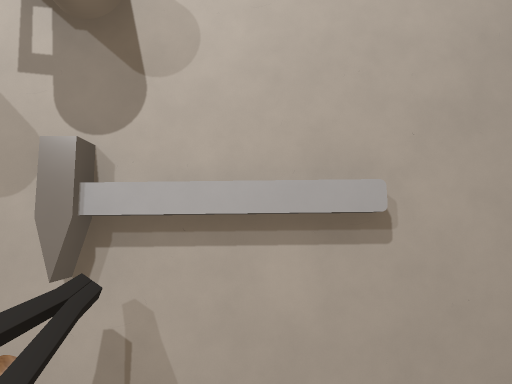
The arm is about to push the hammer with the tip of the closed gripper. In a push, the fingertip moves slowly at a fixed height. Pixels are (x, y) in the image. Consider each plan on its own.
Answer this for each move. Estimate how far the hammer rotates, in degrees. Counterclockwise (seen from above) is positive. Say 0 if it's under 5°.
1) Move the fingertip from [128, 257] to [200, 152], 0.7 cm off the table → 32
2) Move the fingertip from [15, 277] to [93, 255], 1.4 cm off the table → 27
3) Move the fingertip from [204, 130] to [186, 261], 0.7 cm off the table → -43
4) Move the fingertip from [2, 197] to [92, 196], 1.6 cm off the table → 0
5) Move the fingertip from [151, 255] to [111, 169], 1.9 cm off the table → 41
